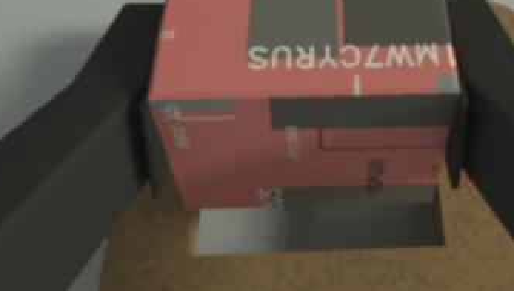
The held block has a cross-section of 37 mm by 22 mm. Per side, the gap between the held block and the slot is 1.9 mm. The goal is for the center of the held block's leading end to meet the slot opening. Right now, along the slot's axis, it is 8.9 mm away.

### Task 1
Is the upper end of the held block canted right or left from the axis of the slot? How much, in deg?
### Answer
0.0 degrees
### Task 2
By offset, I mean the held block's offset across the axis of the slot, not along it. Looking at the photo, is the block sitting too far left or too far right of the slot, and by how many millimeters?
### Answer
Too far left, 1 mm
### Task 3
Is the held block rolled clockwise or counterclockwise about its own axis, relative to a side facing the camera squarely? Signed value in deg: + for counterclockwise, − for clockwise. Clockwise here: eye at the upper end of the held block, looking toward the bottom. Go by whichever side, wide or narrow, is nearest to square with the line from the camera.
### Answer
-1.9
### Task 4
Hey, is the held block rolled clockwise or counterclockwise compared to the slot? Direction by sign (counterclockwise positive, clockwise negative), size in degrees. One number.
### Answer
0.0
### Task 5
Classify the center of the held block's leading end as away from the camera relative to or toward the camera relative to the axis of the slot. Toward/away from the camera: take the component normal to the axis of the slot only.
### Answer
Away
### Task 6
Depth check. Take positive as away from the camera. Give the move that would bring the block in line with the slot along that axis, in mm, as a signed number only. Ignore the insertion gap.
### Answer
-1
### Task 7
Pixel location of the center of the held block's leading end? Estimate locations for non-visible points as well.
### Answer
[310, 141]
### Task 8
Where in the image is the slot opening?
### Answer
[317, 174]
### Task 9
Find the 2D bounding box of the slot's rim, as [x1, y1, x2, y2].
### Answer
[186, 104, 446, 255]
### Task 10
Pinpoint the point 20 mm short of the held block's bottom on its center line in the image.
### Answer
[307, 73]
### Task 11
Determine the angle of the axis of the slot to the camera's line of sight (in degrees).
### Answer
25.7 degrees
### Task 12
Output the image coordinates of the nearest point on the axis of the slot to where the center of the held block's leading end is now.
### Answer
[316, 149]
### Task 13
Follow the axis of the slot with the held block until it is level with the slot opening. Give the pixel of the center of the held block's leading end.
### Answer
[311, 167]
